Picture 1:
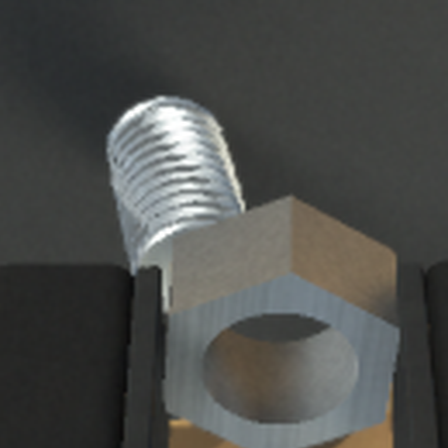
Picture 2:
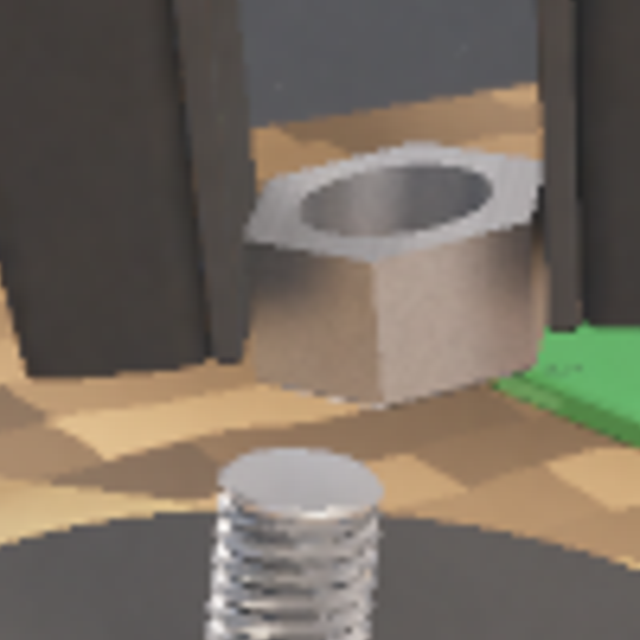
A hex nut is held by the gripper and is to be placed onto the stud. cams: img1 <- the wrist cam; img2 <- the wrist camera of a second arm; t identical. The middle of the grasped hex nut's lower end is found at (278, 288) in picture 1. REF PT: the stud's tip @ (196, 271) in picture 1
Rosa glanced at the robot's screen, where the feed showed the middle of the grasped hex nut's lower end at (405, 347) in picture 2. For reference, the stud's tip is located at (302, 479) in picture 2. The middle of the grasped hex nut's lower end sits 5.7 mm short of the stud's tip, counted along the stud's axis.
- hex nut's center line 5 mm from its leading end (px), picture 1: (279, 347)
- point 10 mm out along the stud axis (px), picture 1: (223, 380)
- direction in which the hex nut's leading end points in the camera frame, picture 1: [0.01, -0.65, 0.76]
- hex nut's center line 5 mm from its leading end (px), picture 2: (397, 239)
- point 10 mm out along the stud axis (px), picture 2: (322, 265)
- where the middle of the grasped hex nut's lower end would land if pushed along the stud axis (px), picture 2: (391, 464)
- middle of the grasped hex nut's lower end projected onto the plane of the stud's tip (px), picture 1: (261, 229)
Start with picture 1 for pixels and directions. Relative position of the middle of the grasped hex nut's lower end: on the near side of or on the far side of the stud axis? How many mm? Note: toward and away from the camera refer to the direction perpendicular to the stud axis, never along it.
1.9 mm to the near side
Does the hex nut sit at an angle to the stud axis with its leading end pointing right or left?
right
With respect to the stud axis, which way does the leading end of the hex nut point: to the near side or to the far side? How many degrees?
0 degrees
